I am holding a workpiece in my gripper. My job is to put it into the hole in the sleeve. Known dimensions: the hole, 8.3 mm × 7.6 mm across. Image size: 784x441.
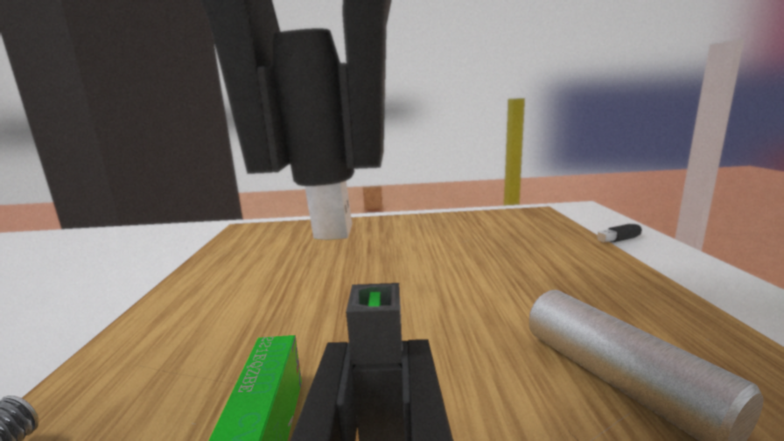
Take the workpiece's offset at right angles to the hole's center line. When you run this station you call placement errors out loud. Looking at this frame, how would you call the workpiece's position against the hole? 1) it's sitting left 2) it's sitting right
1

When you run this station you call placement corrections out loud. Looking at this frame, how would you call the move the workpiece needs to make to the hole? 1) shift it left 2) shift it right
2

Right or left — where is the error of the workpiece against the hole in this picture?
Left

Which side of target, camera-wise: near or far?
Far.

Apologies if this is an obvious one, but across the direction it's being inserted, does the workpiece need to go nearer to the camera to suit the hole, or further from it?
nearer

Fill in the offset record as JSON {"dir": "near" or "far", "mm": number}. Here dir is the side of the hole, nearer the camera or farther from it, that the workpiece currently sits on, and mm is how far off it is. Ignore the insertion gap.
{"dir": "far", "mm": 4}

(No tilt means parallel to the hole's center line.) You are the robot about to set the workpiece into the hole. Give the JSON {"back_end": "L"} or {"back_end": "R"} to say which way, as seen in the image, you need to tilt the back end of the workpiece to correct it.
{"back_end": "R"}
